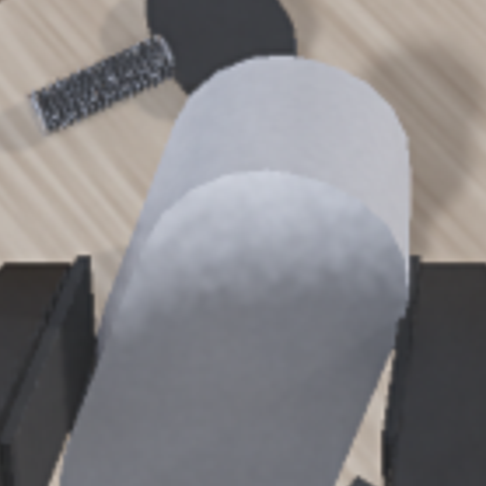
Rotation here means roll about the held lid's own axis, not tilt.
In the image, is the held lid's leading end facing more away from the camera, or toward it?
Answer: Away
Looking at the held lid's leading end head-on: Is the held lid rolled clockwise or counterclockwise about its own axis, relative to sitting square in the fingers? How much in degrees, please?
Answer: Counterclockwise, 22°
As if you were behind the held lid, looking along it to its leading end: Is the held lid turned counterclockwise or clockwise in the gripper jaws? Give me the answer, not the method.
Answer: Clockwise
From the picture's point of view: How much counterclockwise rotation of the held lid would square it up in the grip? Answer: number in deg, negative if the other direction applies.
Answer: 22
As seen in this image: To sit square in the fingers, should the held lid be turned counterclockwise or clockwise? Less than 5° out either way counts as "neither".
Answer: Counterclockwise
